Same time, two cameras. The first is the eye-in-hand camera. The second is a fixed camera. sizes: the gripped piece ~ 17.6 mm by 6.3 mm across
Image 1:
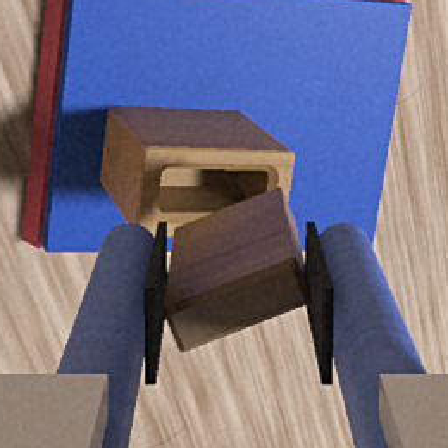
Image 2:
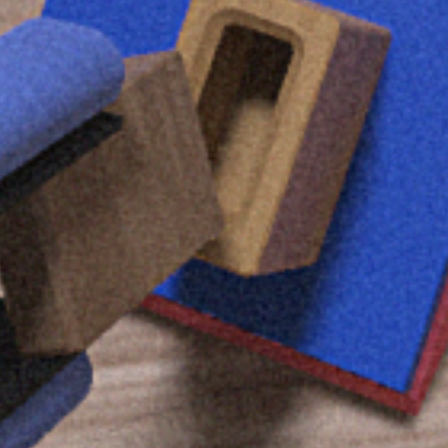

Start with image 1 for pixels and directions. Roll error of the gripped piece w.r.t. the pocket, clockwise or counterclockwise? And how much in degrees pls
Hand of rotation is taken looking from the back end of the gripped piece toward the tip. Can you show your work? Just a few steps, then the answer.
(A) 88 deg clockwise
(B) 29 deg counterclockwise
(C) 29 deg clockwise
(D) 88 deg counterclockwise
Across its tip, its midline runs from (184, 243) to (285, 204)
Matched to the pocket, that would run from (180, 217) to (288, 230)
So it's rolled about 29° counterclockwise
Final answer: B
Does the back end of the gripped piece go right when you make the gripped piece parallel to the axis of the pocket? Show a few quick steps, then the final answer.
Tip at (234, 224)
30 mm back along its center line: (237, 301)
If it were straight, that would be at (316, 313)
The difference has a component of 74.7 px left
At about 7.58 px/mm, that's 74.7 / 7.58 = 9.9 mm
Its back end leans asin(9.9 / 30) = 19° that way, so its tip points right
Final answer: Yes
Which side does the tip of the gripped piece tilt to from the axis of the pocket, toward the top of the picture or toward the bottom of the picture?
Down
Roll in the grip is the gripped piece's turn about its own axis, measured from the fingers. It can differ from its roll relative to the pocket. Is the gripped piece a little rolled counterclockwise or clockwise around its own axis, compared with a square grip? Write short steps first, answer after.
Across its tip, its midline runs from (184, 243) to (285, 204)
Square in the fingers, that would run from (180, 224) to (289, 224)
So it's rolled about 22° counterclockwise
Final answer: Counterclockwise
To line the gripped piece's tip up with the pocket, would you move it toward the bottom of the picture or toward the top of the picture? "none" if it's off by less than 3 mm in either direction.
none
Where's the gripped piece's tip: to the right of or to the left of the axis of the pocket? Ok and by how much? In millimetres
1.9 mm left
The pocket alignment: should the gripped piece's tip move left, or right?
Right
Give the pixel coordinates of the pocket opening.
(216, 194)
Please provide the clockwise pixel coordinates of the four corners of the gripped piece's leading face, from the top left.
(177, 228), (278, 188), (291, 219), (191, 259)
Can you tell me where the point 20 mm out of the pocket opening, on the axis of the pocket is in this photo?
(260, 240)
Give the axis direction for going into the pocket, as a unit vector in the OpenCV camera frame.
[-0.33, -0.20, 0.92]
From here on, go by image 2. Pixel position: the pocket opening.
(226, 122)
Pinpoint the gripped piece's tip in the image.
(177, 140)
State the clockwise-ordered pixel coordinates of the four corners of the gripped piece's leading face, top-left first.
(131, 59), (180, 51), (224, 221), (174, 228)
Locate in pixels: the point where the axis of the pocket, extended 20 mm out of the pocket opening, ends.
(169, 120)
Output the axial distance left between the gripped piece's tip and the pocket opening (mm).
14.1
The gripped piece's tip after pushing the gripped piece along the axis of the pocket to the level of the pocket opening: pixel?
(217, 140)
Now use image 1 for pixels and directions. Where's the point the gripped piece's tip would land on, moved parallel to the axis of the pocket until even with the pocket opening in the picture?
(205, 192)
